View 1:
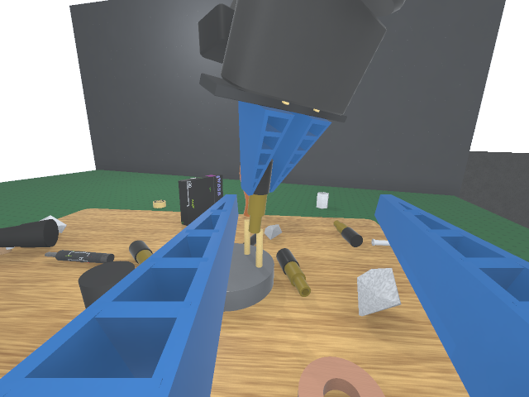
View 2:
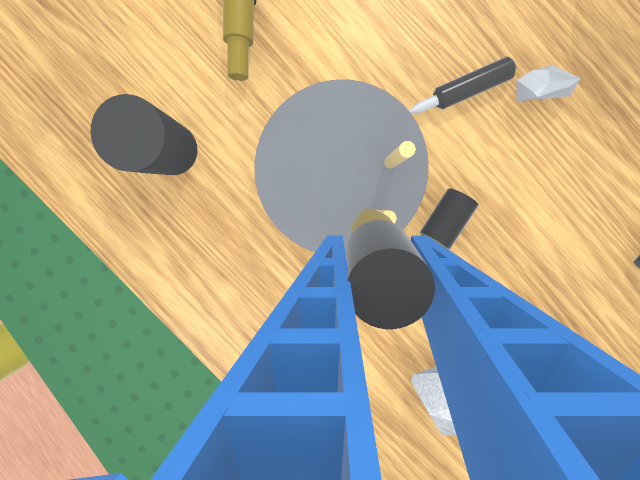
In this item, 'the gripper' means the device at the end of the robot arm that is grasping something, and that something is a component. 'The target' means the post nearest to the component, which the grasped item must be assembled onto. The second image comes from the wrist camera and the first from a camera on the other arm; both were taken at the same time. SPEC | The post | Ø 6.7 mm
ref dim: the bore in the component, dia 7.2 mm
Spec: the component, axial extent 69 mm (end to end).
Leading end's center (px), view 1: (254, 230)
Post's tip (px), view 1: (259, 229)
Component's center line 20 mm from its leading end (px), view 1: (256, 211)
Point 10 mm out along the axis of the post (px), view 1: (259, 220)
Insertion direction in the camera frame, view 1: [-0.03, 0.97, 0.25]
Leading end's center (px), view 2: (369, 221)
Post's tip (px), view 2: (388, 218)
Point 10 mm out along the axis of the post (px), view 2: (392, 219)
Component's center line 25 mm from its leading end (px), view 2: (374, 237)
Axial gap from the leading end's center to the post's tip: 1.7 mm
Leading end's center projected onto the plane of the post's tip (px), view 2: (369, 221)
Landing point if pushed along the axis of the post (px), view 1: (254, 232)
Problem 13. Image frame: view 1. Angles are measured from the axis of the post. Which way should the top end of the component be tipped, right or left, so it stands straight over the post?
It should be tipped left.
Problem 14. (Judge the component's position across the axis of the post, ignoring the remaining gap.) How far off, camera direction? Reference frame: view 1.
6.4 mm too close to the camera.
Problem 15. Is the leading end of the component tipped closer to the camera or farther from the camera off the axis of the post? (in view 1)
Farther
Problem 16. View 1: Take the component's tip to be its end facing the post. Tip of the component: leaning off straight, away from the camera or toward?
Away
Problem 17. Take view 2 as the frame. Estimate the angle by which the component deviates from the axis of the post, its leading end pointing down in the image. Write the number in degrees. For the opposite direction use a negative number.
-10
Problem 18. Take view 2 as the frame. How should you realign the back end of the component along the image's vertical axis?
Tilt it up
